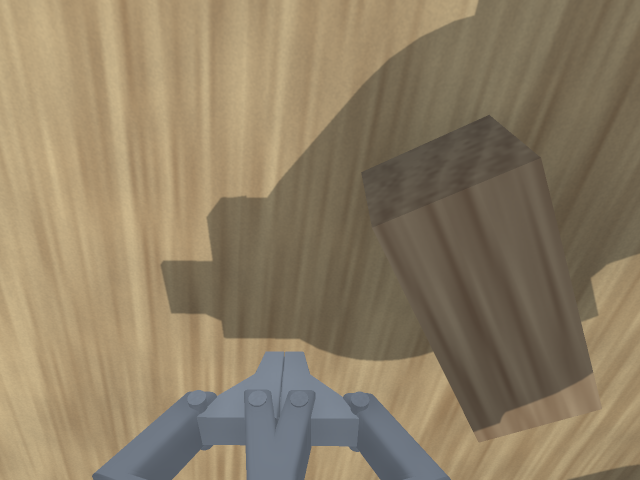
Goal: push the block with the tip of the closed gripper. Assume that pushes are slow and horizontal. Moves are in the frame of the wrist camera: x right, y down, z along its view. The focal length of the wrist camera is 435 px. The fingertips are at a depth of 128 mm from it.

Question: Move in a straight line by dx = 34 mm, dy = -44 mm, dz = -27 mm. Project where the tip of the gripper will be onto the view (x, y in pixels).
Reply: [423, 210]

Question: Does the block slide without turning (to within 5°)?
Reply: No.

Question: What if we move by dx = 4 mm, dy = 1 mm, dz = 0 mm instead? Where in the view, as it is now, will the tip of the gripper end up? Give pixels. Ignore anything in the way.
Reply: [297, 367]

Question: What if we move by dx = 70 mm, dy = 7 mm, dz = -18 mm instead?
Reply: [556, 413]
